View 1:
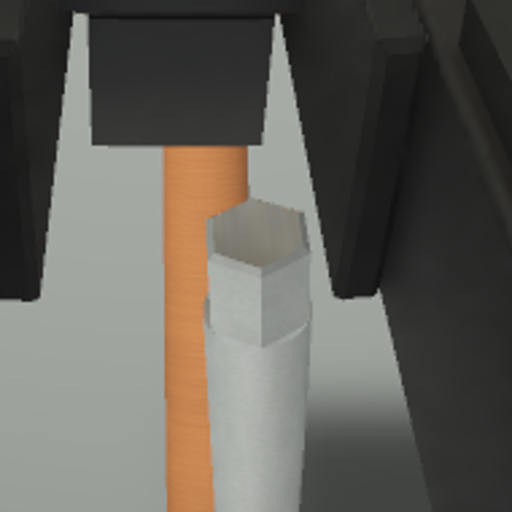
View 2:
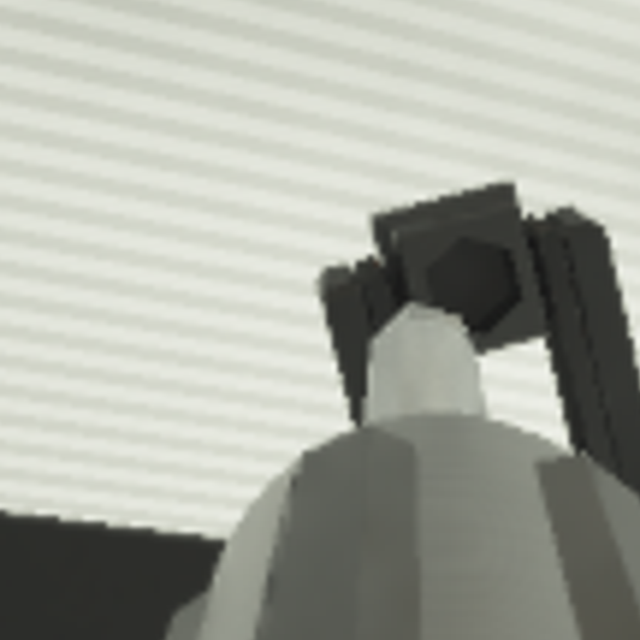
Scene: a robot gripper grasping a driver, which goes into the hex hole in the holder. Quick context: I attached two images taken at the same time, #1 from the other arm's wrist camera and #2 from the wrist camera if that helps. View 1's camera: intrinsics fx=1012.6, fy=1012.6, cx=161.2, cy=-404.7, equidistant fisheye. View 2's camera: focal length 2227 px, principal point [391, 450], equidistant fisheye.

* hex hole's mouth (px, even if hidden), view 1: [175, 89]
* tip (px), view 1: [257, 232]
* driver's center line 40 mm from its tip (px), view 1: [257, 470]
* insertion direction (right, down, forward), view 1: [0.02, -0.96, -0.27]
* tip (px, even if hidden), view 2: [422, 352]
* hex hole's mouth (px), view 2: [474, 285]
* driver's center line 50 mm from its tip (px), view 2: [430, 490]
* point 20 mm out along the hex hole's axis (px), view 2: [494, 299]
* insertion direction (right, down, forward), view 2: [-0.05, -0.13, 0.99]
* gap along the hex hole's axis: 13 mm
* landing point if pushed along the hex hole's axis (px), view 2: [414, 340]
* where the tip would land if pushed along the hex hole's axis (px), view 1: [270, 120]

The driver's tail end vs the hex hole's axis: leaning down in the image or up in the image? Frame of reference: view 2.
down

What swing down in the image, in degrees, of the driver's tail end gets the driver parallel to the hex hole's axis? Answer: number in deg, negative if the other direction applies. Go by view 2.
-5

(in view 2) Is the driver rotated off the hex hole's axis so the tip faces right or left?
right

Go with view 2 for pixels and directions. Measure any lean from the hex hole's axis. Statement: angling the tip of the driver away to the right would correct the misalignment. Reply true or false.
false

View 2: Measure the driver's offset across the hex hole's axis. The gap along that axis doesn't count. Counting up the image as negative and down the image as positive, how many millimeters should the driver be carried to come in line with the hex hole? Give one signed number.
-5 mm

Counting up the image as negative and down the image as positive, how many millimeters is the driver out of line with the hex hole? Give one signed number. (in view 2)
+5 mm

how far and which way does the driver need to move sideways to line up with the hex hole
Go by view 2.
5 mm right

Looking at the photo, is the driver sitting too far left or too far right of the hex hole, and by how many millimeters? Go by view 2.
Too far left, 5 mm

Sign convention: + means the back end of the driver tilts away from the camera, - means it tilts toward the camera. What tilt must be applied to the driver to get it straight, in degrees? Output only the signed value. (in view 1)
+4

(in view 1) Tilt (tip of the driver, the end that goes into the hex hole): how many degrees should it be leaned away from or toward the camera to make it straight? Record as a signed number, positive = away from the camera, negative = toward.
-4°
